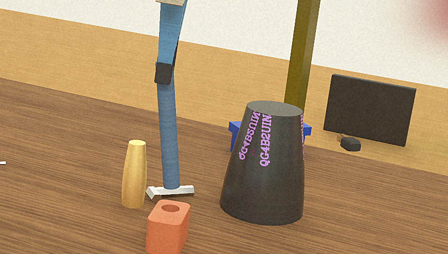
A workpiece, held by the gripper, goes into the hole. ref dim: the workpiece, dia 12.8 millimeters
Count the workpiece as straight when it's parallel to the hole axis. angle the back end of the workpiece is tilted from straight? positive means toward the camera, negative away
+3°
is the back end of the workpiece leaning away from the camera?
no
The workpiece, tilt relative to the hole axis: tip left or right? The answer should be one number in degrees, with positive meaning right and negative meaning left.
+8
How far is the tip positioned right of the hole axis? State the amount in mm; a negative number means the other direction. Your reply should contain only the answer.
-1
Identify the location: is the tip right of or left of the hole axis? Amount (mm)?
Left, 1 mm
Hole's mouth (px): (170, 208)
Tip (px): (171, 186)
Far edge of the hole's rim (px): (170, 204)
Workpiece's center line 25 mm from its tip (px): (169, 155)
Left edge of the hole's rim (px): (161, 207)
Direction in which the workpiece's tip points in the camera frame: [0.03, 0.94, 0.35]
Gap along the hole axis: 16 mm
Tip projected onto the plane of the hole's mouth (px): (169, 205)
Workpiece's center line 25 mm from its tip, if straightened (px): (174, 155)
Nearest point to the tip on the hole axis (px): (172, 188)
